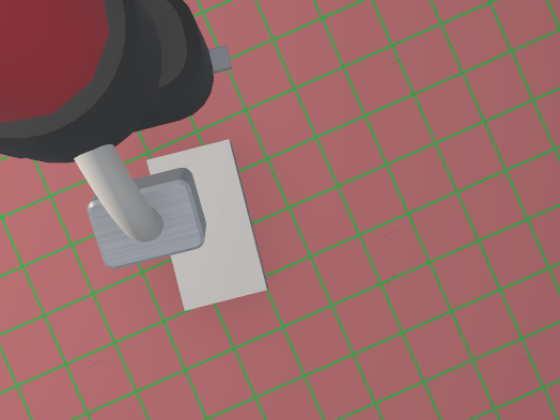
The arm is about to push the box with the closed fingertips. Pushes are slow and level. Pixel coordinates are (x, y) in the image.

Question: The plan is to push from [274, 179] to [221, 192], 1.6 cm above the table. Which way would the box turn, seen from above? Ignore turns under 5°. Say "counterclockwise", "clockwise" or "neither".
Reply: counterclockwise
